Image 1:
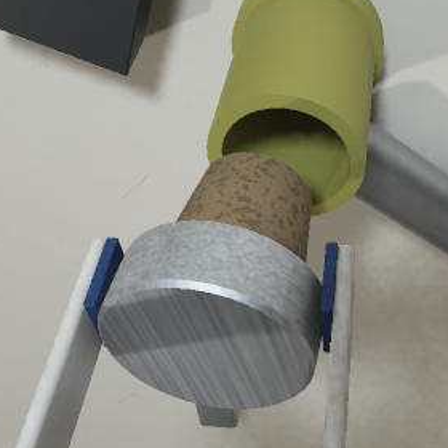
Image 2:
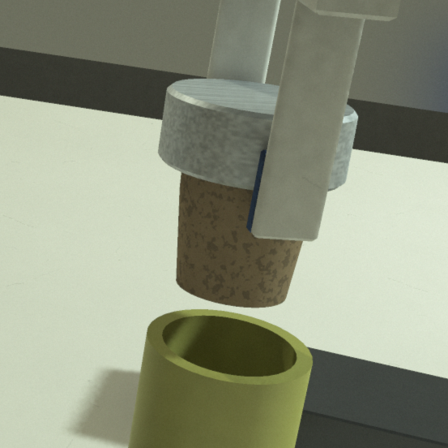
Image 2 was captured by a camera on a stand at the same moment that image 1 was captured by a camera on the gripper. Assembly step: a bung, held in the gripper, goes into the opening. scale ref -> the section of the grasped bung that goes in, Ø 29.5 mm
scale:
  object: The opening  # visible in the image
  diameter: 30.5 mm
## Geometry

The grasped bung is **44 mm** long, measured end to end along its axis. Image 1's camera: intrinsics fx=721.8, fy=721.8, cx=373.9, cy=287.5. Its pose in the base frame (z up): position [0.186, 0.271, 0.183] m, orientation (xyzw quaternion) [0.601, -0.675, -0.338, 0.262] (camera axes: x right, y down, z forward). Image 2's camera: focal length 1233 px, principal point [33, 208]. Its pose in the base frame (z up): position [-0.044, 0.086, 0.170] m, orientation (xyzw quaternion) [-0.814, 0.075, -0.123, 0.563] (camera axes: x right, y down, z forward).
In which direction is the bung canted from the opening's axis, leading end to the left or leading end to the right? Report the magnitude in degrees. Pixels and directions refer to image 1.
right, 4°
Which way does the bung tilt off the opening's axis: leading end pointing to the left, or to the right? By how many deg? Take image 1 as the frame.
right, 4°
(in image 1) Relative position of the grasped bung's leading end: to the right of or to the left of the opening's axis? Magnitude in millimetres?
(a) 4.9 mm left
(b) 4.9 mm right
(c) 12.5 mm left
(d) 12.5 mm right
a
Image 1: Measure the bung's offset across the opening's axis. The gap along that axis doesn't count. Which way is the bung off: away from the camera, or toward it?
away
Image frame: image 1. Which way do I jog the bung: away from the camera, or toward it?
toward
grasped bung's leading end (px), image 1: [257, 195]
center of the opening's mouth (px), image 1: [286, 161]
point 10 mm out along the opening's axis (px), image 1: [280, 190]
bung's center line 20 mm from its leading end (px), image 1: [236, 260]
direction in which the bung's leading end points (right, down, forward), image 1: [0.12, -0.76, 0.63]
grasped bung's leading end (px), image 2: [230, 287]
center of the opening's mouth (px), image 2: [229, 344]
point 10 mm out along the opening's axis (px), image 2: [236, 304]
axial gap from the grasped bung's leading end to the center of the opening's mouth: 11.7 mm
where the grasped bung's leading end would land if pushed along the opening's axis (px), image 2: [222, 334]
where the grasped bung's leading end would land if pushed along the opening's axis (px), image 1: [265, 161]
